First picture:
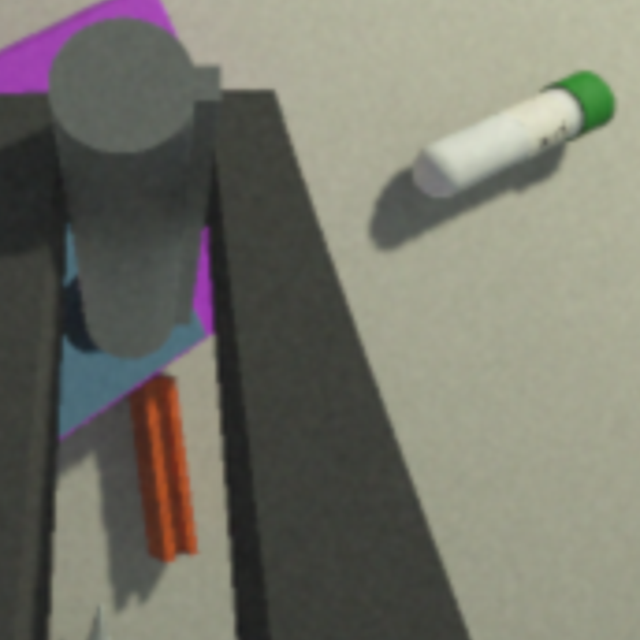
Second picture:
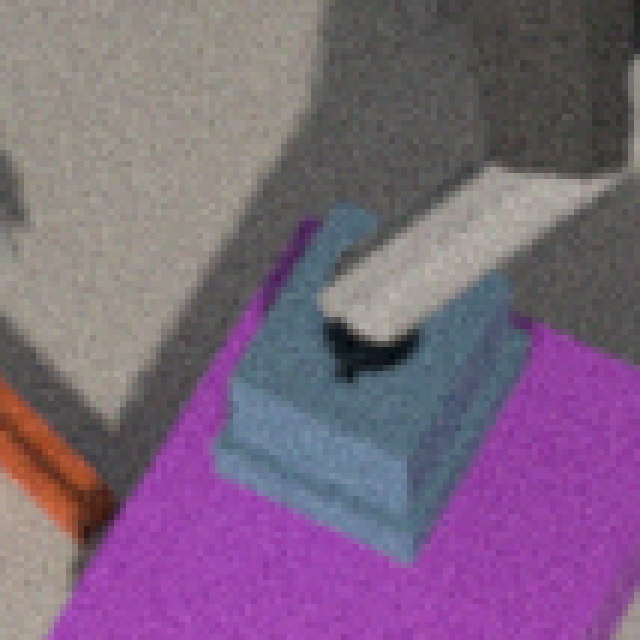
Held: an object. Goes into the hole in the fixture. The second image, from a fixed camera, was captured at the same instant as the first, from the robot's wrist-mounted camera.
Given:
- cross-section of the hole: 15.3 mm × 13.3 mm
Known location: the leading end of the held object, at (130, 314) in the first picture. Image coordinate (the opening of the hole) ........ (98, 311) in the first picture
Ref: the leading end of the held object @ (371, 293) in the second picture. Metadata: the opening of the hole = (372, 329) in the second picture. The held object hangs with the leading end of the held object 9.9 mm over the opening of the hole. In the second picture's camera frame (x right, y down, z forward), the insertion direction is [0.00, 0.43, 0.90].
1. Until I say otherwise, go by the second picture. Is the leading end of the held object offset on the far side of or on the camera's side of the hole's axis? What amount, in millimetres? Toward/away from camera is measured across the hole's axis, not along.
0.1 mm to the camera's side
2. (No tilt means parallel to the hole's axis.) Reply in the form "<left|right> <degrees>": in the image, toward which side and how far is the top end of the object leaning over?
right 33.8
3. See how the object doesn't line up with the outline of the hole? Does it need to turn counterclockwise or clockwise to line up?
counterclockwise
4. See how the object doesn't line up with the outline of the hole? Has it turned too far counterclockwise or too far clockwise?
clockwise
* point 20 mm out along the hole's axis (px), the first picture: (165, 318)
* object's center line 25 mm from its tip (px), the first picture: (128, 264)
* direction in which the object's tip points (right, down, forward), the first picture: [0.00, 0.43, 0.90]
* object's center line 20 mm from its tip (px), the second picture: (459, 229)
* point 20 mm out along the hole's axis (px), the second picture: (371, 255)
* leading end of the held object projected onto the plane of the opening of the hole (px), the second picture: (371, 329)
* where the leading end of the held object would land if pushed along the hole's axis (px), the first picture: (98, 310)
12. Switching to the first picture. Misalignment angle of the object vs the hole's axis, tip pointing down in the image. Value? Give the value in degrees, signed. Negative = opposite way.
+14.2
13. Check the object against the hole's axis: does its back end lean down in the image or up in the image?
up
